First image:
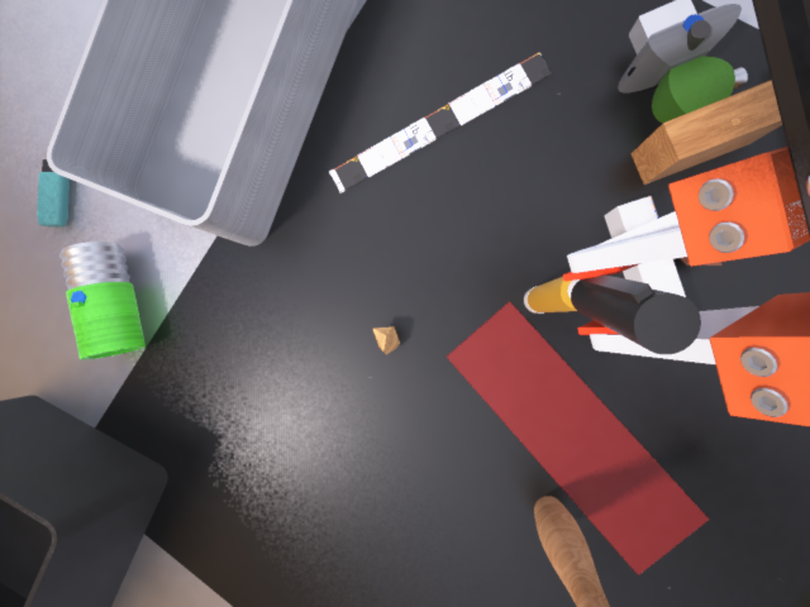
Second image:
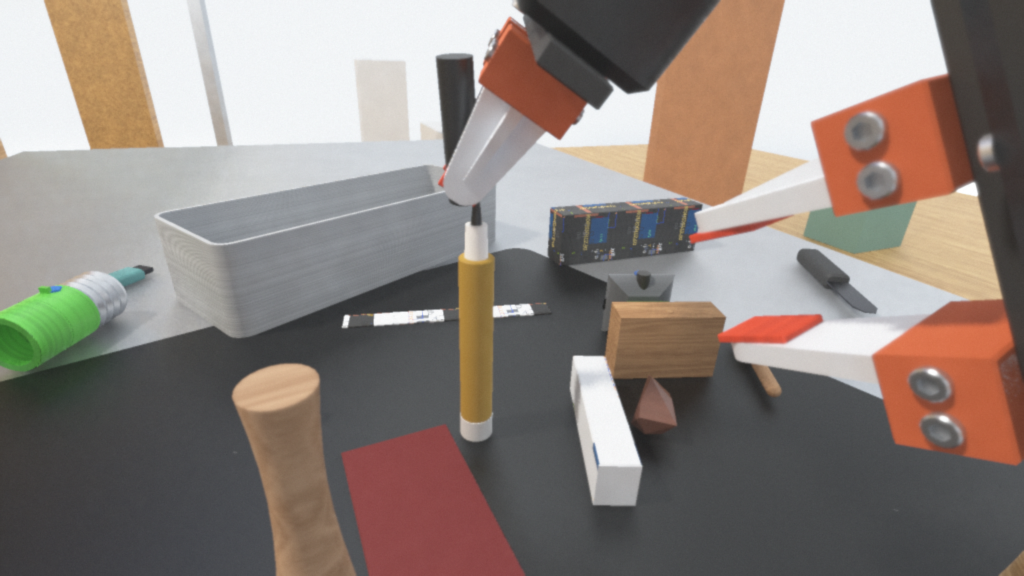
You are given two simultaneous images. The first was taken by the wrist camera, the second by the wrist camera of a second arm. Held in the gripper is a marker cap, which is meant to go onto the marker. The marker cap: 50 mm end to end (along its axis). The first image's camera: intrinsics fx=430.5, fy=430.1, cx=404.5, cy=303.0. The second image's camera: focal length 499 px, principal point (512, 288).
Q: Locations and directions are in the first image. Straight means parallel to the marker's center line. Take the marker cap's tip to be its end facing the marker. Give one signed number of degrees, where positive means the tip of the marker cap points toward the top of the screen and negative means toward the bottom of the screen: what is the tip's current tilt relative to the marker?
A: 9
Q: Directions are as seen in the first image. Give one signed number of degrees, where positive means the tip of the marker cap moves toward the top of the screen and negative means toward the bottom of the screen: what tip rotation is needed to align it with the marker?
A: -9
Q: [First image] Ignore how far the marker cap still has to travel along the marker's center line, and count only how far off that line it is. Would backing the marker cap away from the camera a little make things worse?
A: No
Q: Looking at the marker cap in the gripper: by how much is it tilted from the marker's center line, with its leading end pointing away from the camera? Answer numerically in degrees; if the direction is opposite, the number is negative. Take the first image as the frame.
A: 2
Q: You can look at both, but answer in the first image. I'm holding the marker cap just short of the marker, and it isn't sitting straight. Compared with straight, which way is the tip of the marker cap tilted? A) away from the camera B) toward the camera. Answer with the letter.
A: A
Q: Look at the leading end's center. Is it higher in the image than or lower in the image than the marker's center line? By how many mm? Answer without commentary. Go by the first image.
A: Lower, 2.2 mm
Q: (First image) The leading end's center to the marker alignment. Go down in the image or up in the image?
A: Up
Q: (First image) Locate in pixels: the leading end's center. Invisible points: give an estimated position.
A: (590, 295)
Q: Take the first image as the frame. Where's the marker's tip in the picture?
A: (601, 286)
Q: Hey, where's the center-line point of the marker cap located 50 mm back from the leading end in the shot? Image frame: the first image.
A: (666, 324)
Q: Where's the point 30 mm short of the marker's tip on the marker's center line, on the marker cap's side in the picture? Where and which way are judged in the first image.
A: (641, 278)
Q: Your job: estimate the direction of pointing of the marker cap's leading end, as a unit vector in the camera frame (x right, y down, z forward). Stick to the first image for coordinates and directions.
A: [0.12, -0.13, 0.98]
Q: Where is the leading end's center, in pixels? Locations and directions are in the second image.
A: (465, 200)
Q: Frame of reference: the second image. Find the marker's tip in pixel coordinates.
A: (476, 201)
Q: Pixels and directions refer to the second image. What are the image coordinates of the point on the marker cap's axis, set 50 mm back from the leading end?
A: (454, 56)
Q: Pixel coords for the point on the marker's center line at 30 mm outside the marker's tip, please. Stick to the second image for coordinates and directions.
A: (476, 120)
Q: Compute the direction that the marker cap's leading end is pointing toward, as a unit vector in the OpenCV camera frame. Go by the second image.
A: [0.02, 0.83, 0.55]
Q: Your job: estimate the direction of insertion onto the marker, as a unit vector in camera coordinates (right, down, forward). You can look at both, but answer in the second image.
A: [-0.03, 0.91, 0.42]
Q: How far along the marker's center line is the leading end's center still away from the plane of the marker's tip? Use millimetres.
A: 1.0 mm
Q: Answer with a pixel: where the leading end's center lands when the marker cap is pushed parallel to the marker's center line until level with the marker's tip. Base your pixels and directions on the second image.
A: (465, 202)
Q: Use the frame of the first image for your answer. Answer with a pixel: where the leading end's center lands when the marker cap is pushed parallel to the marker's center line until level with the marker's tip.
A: (589, 295)
